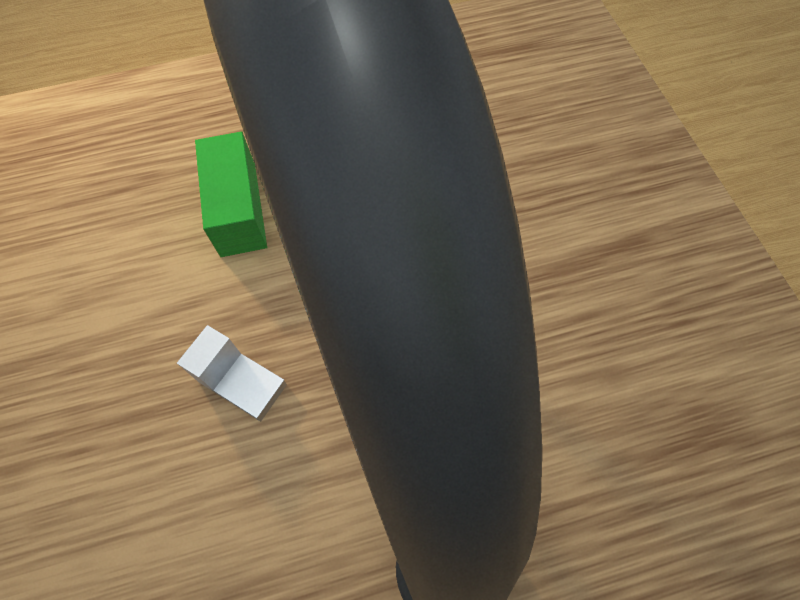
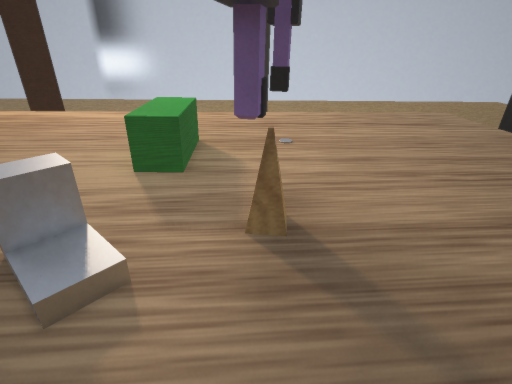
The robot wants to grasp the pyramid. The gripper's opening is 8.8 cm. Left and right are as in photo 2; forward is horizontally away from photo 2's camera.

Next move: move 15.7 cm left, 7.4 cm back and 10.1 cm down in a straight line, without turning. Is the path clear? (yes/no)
no
